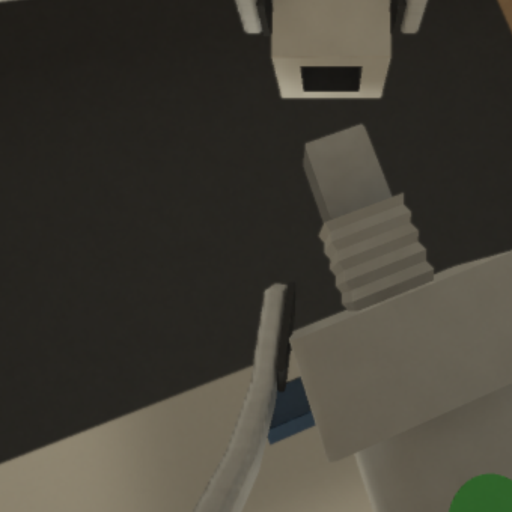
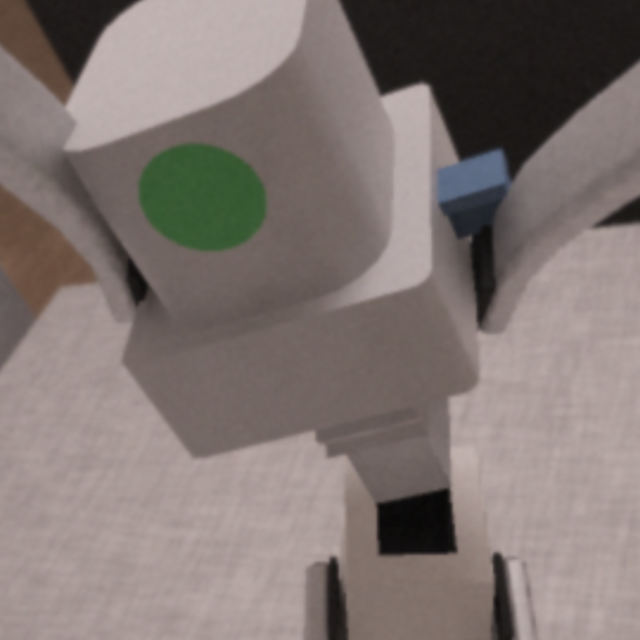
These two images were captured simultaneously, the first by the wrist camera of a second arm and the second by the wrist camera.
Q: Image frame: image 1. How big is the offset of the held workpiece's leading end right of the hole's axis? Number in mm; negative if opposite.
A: -0.1
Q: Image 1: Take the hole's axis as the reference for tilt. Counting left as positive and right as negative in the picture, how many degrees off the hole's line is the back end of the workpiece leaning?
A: -20°
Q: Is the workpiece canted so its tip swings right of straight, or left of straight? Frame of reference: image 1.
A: Left
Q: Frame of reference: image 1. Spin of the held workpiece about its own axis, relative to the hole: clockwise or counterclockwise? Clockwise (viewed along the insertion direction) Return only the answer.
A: Clockwise
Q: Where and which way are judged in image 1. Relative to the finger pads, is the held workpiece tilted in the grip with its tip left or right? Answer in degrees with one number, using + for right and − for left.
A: -25
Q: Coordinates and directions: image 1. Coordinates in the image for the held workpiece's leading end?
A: (331, 143)
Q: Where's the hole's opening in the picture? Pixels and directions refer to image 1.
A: (331, 79)
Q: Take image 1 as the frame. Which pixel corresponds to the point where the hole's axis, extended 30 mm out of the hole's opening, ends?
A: (331, 225)
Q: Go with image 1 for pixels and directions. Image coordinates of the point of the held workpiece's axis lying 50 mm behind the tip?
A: (427, 401)
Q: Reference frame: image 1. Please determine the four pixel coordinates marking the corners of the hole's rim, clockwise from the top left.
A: (299, 66), (362, 66), (359, 91), (303, 91)
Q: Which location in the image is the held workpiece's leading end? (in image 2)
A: (415, 453)
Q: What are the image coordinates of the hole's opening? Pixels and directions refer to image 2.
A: (414, 510)
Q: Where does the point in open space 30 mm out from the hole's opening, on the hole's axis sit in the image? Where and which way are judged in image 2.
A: (415, 377)
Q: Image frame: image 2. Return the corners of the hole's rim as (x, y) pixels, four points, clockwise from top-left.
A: (374, 470), (448, 468), (457, 553), (378, 555)
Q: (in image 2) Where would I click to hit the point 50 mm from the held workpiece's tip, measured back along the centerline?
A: (281, 206)
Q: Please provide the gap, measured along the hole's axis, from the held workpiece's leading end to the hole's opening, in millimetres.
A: 13.8 mm
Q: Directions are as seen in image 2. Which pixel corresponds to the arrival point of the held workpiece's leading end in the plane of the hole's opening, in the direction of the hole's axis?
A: (414, 510)
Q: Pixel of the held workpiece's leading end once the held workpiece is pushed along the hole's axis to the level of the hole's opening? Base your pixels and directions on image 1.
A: (331, 79)
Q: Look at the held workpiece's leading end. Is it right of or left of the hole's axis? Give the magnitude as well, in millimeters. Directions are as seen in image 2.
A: Right, 0.1 mm
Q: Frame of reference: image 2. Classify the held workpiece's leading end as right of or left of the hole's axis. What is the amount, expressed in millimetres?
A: Right, 0.1 mm
